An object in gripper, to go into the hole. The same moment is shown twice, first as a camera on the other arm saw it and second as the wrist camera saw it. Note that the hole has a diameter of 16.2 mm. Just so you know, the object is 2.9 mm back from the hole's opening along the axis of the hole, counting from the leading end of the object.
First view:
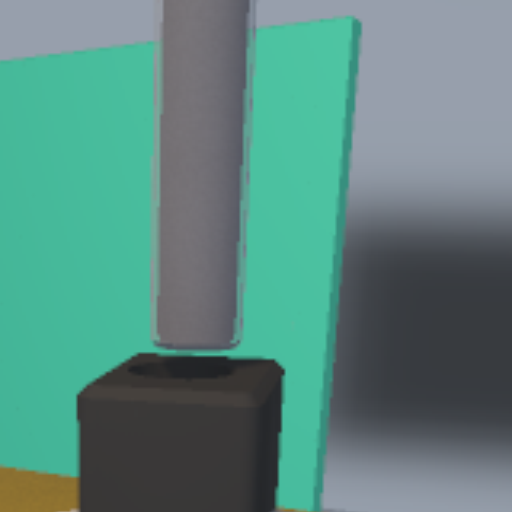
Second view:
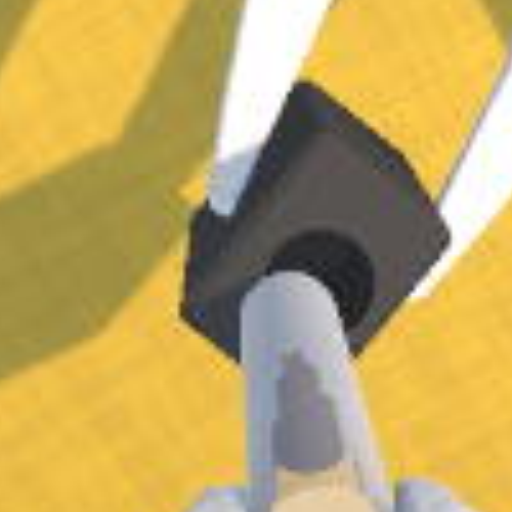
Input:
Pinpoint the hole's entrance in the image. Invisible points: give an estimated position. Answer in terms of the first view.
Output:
(181, 370)
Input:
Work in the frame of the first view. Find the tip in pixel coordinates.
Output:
(195, 345)
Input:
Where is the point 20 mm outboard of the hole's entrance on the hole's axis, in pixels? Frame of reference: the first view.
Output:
(185, 230)
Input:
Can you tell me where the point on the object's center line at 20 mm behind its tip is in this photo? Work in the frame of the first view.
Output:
(199, 209)
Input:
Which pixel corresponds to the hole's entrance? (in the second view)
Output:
(319, 285)
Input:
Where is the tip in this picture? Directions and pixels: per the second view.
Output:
(288, 318)
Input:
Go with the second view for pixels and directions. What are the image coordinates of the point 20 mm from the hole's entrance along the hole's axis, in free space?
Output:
(326, 318)
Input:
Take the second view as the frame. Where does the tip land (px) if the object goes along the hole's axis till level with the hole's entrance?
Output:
(287, 313)
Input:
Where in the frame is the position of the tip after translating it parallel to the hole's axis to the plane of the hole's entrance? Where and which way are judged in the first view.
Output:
(195, 364)
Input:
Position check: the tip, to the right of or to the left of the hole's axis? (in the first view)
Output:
right
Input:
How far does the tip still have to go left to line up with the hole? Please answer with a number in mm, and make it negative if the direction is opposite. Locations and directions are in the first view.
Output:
2.0
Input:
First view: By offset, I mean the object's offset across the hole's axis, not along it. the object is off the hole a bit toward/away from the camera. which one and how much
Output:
away, 5.8 mm
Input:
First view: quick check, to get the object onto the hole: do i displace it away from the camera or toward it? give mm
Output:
toward the camera, 5.8 mm
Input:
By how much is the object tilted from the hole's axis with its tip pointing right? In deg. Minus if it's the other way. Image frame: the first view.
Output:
0
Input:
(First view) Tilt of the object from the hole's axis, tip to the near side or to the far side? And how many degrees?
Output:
far side, 1°
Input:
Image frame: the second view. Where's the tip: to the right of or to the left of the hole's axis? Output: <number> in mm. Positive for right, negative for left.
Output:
-4.5
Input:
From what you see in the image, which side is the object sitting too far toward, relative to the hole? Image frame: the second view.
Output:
The left
